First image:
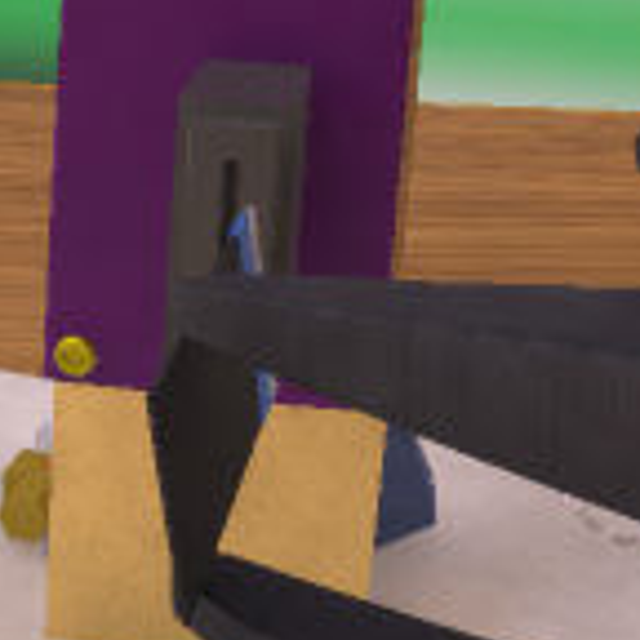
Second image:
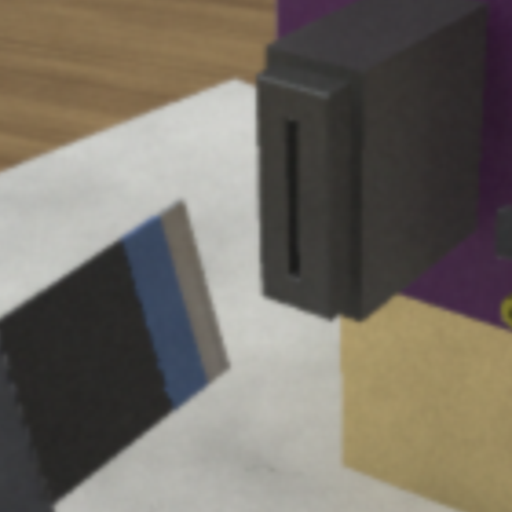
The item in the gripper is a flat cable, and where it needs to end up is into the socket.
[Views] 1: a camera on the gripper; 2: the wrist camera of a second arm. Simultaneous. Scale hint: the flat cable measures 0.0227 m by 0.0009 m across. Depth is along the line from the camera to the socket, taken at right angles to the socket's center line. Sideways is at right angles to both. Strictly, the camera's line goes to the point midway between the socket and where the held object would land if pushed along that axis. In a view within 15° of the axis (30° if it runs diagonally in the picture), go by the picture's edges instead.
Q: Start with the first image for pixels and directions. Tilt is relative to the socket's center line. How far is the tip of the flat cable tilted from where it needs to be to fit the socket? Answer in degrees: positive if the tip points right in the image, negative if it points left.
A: +3°

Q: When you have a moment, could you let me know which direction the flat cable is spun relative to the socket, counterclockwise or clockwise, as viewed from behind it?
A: Counterclockwise

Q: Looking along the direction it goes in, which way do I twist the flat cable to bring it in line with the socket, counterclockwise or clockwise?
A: Twist it 10° clockwise.

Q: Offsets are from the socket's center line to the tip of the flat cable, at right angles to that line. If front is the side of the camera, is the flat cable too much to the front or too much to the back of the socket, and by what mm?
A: Too much to the front, 3.7 mm.

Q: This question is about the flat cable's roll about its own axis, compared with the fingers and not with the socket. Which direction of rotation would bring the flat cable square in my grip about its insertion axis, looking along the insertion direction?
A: Clockwise

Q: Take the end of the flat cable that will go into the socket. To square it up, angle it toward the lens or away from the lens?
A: Away from the lens

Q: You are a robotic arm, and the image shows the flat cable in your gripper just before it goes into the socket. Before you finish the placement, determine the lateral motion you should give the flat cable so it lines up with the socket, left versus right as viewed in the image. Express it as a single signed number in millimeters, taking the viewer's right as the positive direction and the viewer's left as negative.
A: -5.9 mm

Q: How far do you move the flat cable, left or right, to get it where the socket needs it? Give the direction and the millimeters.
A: 5.9 mm left

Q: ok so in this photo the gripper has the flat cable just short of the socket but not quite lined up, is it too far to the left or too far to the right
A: too far to the right
